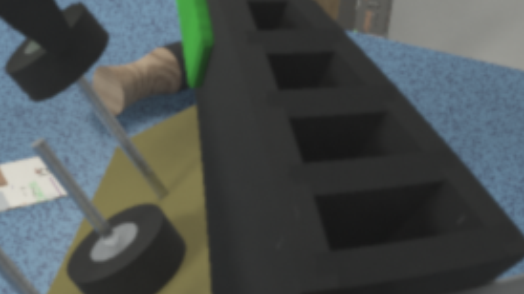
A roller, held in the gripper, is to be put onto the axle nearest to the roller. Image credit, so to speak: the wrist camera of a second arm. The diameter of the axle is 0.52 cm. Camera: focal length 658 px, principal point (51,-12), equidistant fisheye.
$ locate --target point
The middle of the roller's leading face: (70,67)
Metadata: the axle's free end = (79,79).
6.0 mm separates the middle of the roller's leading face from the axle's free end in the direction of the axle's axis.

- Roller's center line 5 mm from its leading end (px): (62,58)
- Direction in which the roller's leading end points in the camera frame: [0.64, 0.75, 0.18]
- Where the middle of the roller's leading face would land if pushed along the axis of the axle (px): (79,79)
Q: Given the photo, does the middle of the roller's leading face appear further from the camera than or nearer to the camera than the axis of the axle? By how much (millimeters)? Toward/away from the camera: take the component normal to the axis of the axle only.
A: Unclear from this view: somewhere between 6.0 mm nearer and 10.0 mm further. I'd look again from closer, or from another side.
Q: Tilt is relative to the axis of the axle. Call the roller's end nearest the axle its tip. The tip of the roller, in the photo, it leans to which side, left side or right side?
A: right
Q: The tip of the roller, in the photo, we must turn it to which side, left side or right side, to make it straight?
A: left
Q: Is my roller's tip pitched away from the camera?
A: Yes.
